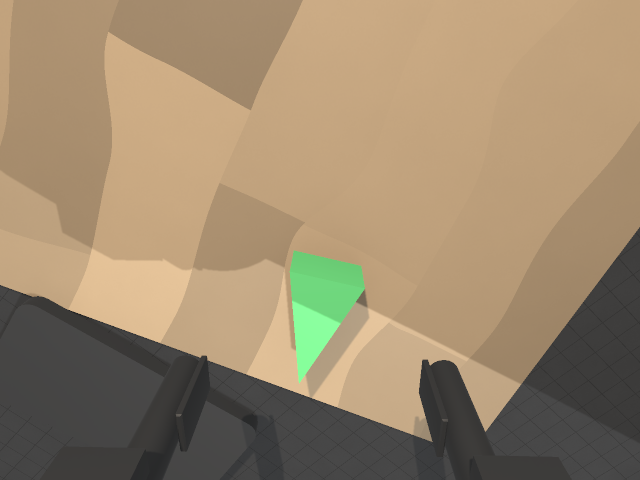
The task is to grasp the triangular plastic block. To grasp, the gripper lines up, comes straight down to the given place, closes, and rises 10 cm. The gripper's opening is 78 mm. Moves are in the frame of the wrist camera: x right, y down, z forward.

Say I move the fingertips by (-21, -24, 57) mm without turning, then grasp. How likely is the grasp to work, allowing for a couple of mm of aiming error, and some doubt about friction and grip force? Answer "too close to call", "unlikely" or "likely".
unlikely
